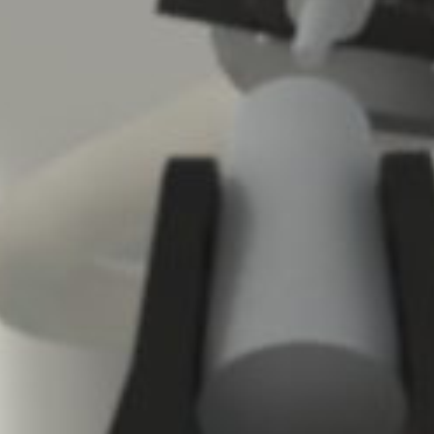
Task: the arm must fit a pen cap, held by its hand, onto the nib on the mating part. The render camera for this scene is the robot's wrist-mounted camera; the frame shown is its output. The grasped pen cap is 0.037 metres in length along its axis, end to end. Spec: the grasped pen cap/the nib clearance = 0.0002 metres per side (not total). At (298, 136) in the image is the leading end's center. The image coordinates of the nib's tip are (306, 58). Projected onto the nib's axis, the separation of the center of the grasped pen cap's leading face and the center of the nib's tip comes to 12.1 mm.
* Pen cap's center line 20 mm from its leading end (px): (300, 262)
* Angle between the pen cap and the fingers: 18°
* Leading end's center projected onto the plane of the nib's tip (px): (328, 58)
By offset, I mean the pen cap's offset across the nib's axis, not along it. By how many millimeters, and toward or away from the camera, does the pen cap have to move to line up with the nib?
1 mm away from the camera.
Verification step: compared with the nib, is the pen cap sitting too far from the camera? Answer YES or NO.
NO
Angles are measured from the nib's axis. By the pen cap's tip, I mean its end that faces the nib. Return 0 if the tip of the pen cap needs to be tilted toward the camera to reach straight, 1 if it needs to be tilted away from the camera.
0
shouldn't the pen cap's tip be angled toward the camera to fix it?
yes
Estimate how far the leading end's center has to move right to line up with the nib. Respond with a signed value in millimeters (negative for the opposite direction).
-2
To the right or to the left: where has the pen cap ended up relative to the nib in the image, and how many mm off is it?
To the right, 2 mm
